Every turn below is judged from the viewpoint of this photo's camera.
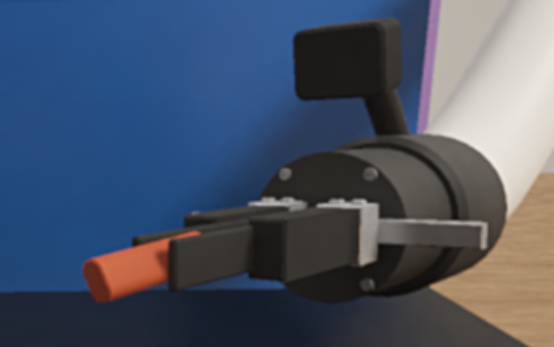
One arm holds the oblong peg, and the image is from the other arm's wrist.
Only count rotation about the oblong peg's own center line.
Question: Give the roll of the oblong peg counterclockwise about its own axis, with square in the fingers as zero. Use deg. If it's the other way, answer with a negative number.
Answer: 27
